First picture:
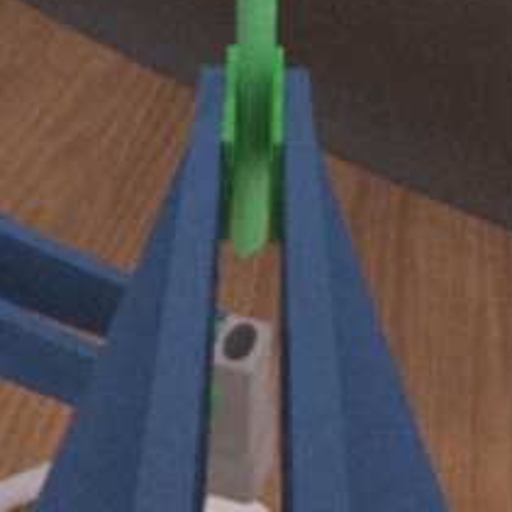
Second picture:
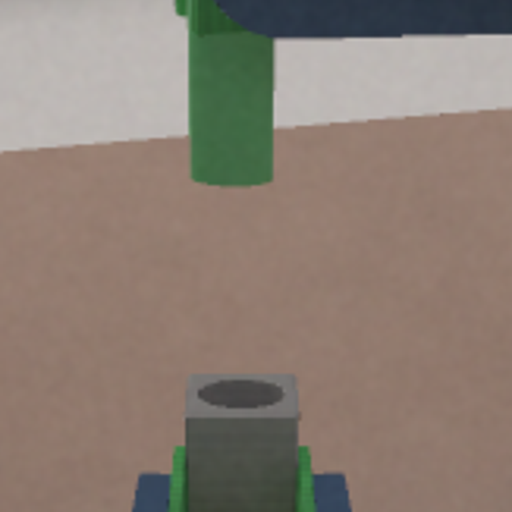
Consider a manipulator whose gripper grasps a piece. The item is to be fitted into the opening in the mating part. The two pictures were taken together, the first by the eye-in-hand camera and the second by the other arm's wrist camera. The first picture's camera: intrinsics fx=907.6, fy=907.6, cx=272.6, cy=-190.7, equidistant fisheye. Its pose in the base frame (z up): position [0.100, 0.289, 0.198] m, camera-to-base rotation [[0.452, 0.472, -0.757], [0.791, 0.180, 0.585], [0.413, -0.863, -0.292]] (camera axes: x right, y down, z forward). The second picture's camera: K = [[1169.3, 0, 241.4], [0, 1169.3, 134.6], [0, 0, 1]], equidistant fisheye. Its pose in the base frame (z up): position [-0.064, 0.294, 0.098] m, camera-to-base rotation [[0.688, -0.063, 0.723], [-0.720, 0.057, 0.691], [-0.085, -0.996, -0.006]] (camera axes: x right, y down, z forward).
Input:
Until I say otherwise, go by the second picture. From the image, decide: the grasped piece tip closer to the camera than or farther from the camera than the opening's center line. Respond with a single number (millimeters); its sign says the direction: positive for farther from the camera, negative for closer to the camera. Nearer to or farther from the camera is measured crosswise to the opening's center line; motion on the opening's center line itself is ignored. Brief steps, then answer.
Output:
The second picture: tip at [231, 177], opening at [241, 393]
The first picture: tip at [250, 239], opening at [239, 341]
Let g be the gap along the axis, d the offset away from the second picture's camera, and s the offset to the right in the second picture
s ≈ -1.1 mm
In the second picture it looks 22.9 mm out along the axis: 0.82 g + 0.58 d = 22.9
In the first picture it looks 1.6 mm across the axis (right is positive): 0.95 d - 0.31 s = 1.6
Solving: g = 27.0 mm, d = 1.3 mm
Answer: 1.3

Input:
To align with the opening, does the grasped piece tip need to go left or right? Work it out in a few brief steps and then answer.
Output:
Tip at [231, 177], opening at [241, 393]
Gap along the axis ≈ 27.2 mm
Pushed straight in, it lands at [232, 387]
Its miss has a component of 9.6 px left
Scale that way ≈ 8.54 px/mm
Offset = 9.6 / 8.54 = 1.1 mm
Answer: Right

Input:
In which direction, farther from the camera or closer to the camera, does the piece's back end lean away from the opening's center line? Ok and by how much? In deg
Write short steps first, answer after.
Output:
If it were straight, the piece would be seen about 65° from end-on
It's seen about 66° from end-on
Its back end leans 66 - 65 = 1° farther from the camera, so its tip points closer to the camera
Answer: Farther, 1°

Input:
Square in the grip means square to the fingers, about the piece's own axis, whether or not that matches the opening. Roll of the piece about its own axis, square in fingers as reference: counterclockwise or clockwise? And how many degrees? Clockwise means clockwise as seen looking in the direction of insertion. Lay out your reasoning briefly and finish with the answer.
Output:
Across its tip, its midline runs from [190, 176] to [272, 179]
Square in the fingers, that would run from [191, 182] to [269, 173]
So it's rolled about 21° clockwise
Answer: Clockwise, 21°
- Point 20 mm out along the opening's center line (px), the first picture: [240, 270]
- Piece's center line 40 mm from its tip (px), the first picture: [255, 42]
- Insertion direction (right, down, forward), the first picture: [-0.03, 0.96, 0.29]
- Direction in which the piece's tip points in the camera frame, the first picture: [-0.03, 0.96, 0.29]
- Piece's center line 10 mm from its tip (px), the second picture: [231, 89]
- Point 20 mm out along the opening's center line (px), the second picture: [241, 242]
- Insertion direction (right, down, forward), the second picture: [0.00, 0.92, 0.39]
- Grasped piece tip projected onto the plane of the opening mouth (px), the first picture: [248, 338]

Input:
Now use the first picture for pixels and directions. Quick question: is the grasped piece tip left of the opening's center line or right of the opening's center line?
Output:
Right
